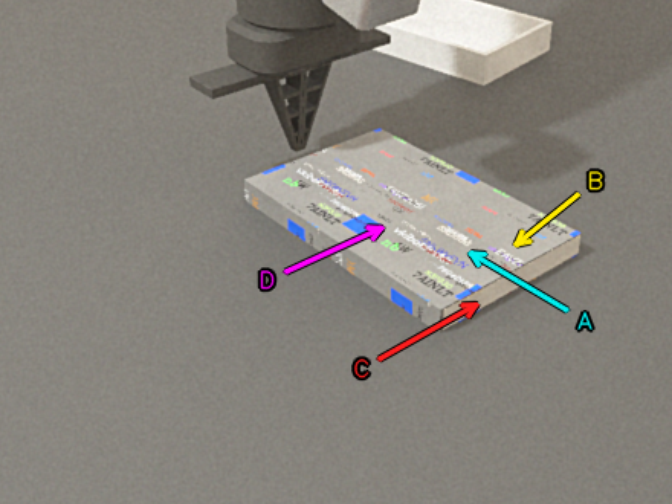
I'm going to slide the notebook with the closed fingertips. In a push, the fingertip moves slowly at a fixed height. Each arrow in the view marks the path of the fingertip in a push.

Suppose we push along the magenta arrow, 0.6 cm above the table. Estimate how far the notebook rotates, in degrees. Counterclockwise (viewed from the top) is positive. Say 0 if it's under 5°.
0
